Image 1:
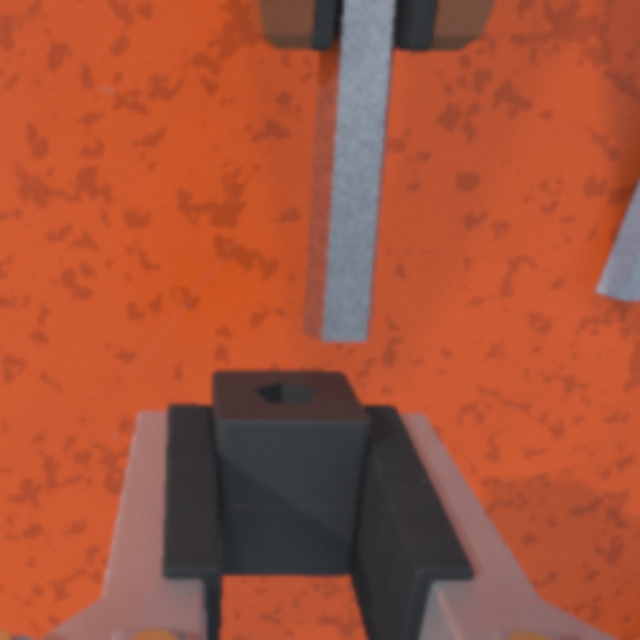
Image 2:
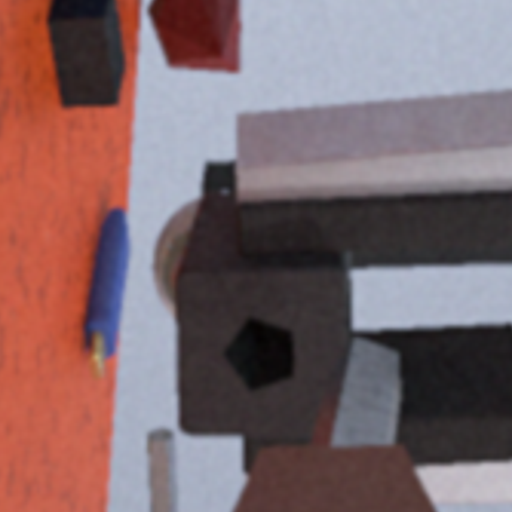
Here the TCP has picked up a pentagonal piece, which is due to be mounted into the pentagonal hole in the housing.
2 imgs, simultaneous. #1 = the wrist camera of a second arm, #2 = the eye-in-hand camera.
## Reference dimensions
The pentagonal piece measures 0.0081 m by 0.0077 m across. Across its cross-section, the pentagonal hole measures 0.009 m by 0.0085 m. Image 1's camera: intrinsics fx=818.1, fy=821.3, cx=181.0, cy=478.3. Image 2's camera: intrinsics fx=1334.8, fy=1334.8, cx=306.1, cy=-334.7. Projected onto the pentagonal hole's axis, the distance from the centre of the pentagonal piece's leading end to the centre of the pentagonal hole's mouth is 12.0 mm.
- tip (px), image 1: [338, 335]
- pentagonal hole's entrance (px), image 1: [285, 393]
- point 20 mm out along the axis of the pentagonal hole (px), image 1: [295, 246]
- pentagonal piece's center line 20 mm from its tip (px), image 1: [351, 154]
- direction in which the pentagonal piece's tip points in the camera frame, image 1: [0.00, 0.94, 0.35]
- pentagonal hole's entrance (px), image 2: [261, 354]
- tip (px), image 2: [367, 374]
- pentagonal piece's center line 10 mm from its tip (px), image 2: [357, 426]
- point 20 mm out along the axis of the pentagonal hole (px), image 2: [245, 454]
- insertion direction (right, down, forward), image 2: [0.05, 0.00, 1.00]
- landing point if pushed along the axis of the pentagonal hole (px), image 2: [368, 320]
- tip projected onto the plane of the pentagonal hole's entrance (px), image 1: [329, 429]
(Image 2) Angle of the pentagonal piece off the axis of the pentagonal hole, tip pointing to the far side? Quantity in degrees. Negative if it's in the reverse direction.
-1
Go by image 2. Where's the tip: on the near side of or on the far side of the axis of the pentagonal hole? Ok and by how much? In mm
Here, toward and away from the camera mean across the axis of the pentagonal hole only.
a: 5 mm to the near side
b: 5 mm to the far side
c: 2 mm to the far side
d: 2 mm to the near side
a
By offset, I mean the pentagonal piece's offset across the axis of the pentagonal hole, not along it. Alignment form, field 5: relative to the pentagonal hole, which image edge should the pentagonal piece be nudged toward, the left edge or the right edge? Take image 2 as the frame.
Left edge
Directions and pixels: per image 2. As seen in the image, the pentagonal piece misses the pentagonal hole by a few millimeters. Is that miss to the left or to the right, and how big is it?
To the right, 12 mm
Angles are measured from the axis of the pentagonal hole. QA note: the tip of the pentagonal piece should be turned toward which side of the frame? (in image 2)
Left
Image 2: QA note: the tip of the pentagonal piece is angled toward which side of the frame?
Right
